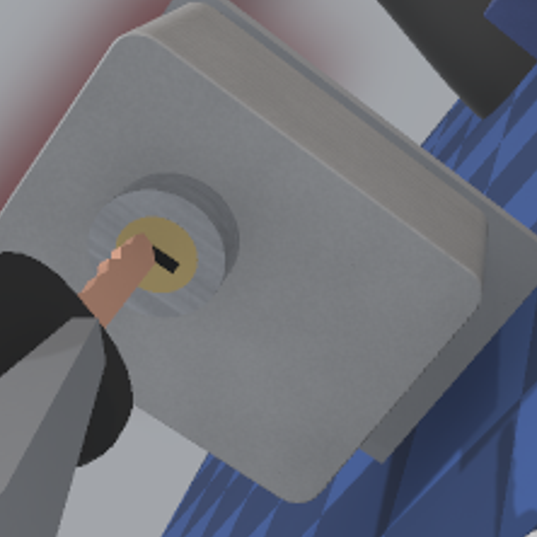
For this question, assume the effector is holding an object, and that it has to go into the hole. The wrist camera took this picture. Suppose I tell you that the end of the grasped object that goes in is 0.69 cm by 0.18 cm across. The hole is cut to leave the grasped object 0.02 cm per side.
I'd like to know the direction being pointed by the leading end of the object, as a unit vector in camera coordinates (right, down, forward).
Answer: [-0.04, -0.38, 0.92]
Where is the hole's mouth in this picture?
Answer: (156, 255)
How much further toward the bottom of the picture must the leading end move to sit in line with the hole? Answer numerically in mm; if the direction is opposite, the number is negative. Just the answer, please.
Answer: 2.8
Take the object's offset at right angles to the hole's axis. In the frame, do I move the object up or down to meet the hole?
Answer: down
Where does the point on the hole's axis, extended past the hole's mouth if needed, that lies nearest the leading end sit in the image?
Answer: (154, 257)
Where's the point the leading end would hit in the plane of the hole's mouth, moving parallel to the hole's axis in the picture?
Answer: (144, 238)
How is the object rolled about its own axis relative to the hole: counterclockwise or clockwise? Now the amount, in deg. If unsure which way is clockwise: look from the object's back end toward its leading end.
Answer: clockwise, 21°
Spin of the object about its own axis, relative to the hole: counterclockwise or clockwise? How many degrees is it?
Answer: clockwise, 21°
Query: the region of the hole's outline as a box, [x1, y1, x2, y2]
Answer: [132, 236, 180, 274]
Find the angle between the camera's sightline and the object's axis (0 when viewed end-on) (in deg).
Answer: 26°
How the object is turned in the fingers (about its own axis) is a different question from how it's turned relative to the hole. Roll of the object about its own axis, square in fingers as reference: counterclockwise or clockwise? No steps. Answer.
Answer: counterclockwise
